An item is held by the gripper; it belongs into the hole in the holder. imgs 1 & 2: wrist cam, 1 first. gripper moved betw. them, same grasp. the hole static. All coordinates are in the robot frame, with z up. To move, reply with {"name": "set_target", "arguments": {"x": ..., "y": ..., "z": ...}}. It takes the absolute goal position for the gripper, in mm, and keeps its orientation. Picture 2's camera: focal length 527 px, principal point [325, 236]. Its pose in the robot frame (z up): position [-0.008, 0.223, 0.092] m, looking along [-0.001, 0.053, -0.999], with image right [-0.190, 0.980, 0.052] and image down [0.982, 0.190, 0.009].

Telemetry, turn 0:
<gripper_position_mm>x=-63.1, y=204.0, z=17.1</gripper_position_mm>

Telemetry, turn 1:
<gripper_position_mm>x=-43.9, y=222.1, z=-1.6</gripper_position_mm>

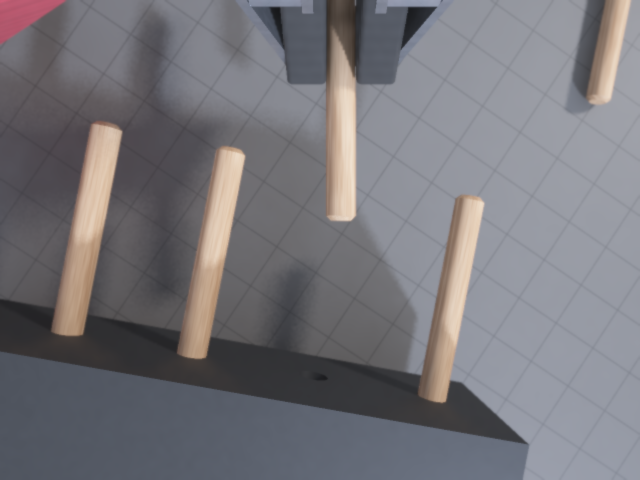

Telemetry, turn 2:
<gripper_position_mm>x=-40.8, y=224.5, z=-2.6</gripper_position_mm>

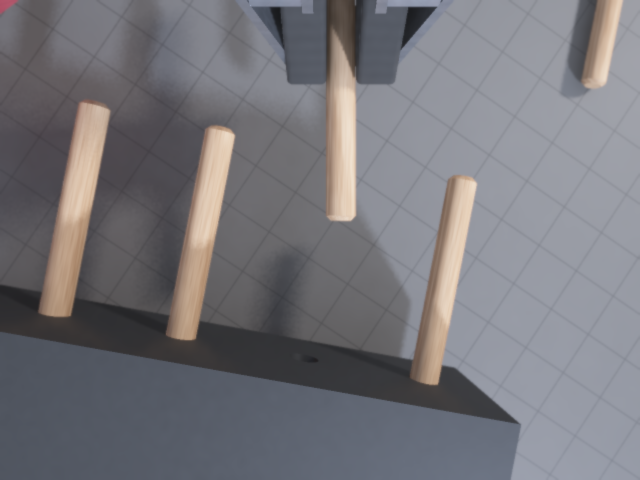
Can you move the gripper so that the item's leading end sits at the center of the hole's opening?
{"name": "set_target", "arguments": {"x": -14.8, "y": 222.8, "z": -4.7}}
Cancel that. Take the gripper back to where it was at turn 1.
{"name": "set_target", "arguments": {"x": -43.9, "y": 222.1, "z": -1.6}}
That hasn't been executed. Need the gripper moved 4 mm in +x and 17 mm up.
{"name": "set_target", "arguments": {"x": -36.8, "y": 224.5, "z": 14.4}}
